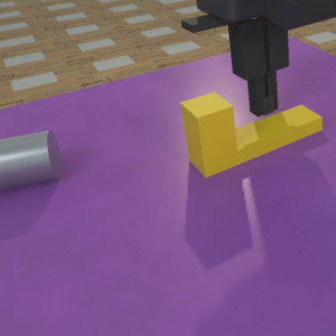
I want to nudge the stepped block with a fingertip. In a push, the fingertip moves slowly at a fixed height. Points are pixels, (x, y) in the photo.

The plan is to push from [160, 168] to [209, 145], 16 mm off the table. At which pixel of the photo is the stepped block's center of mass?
[238, 133]

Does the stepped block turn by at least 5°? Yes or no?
No
